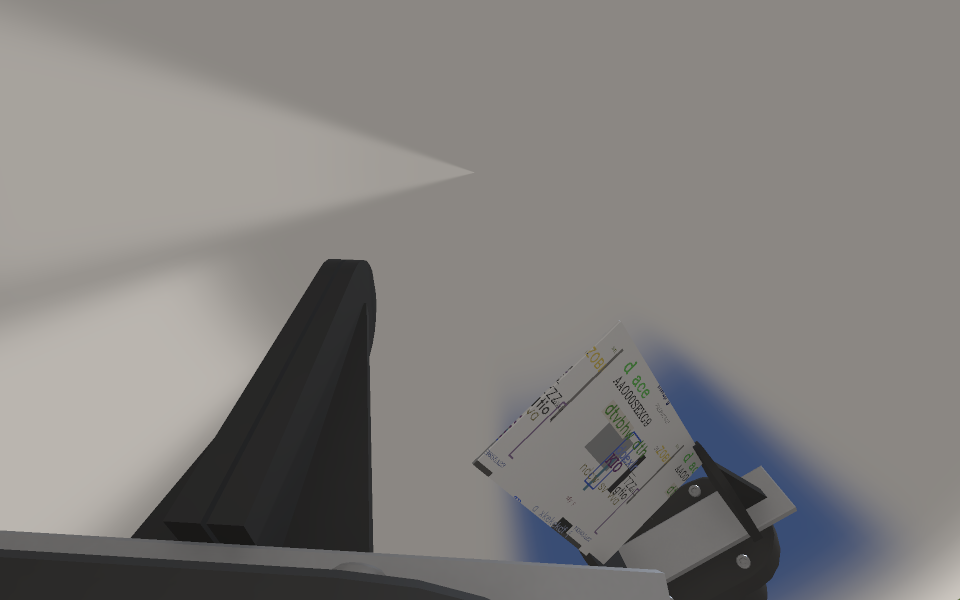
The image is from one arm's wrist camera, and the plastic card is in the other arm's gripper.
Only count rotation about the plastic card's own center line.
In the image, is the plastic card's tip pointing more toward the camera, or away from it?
Toward

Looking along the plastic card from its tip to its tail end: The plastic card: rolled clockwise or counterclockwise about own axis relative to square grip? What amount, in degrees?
14.8 deg counterclockwise

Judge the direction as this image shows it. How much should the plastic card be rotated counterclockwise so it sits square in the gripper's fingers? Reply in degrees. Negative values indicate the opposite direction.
-14.8
